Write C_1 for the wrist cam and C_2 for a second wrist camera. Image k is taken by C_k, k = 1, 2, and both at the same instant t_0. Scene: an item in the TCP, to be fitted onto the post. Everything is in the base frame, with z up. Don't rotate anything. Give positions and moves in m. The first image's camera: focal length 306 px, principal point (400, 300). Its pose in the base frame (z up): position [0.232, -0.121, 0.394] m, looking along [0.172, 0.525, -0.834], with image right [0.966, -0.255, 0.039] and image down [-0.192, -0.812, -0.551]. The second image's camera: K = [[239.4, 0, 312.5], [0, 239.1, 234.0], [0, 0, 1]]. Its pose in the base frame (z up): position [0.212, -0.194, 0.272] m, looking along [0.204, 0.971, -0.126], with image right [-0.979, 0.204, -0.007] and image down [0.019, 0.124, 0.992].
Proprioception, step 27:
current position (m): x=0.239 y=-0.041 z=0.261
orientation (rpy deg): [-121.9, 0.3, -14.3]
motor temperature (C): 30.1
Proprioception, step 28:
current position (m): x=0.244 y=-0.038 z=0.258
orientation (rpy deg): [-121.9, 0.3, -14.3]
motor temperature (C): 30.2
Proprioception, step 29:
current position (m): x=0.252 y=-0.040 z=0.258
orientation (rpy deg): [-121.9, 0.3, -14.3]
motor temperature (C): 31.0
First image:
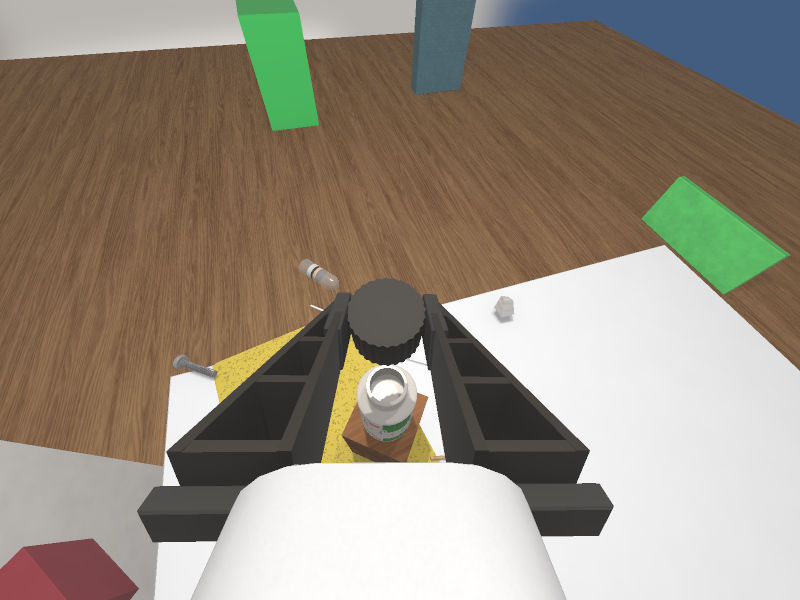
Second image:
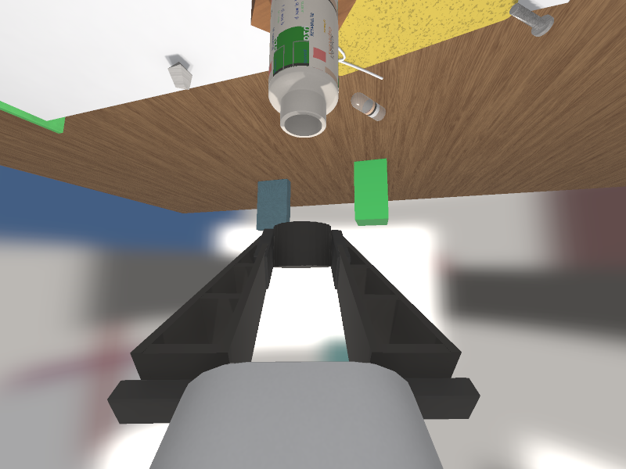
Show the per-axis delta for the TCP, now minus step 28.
x=0.008 y=-0.002 z=0.000
